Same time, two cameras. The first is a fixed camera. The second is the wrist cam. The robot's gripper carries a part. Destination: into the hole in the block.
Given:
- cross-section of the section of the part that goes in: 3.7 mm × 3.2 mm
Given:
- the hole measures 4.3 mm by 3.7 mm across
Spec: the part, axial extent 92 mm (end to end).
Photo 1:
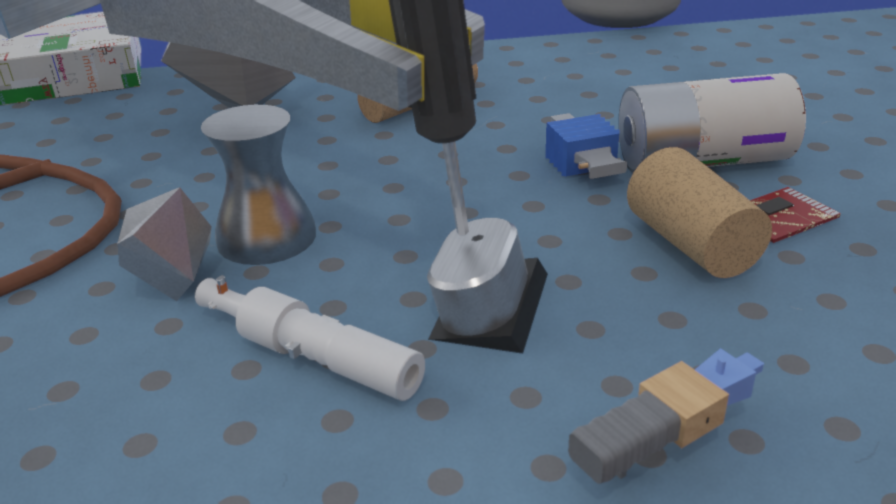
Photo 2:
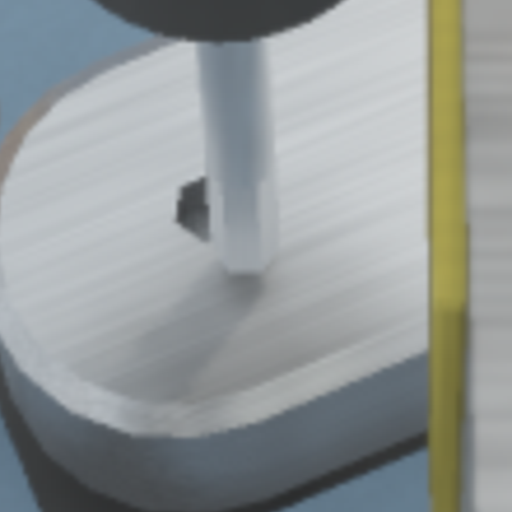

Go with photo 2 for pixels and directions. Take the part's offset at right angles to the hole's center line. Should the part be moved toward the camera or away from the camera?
away from the camera
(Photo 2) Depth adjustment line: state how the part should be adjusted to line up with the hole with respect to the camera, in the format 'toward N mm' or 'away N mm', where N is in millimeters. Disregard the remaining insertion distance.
away 3.4 mm
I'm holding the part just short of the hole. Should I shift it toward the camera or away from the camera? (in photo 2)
I should shift it away from the camera.
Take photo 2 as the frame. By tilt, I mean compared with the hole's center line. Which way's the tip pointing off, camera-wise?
Toward the camera.
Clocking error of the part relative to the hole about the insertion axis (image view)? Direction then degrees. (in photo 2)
CW 24.0 deg
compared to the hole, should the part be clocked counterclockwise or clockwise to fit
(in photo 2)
counterclockwise
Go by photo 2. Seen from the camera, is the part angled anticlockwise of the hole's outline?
No
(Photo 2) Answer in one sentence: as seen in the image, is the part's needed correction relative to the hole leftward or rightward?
Its needed correction is leftward.
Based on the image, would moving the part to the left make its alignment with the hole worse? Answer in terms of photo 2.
No
